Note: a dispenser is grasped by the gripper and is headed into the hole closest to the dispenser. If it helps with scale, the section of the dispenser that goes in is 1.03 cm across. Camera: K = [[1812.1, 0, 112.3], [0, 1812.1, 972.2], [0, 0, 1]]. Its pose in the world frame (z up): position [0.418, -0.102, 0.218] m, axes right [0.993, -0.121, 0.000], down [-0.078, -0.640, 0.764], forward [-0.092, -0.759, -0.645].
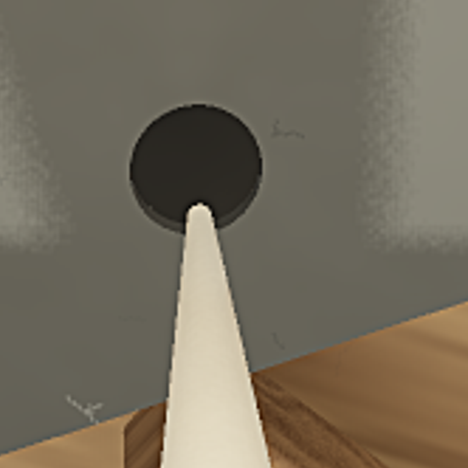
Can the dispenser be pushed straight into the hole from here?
Not yet. Shift the dispenser 1.2 mm farther from the camera. Then slide it straight in.
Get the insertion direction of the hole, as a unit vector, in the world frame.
[0.00, 0.00, -1.00]
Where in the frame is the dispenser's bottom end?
(199, 216)
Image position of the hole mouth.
(195, 171)
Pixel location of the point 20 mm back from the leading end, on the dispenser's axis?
(207, 343)
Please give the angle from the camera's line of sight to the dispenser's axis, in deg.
27
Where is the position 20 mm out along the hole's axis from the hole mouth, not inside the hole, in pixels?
(203, 287)
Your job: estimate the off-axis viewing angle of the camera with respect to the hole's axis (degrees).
26
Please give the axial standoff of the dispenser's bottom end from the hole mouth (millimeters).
10.4
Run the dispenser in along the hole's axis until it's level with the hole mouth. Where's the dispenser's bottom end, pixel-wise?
(195, 158)
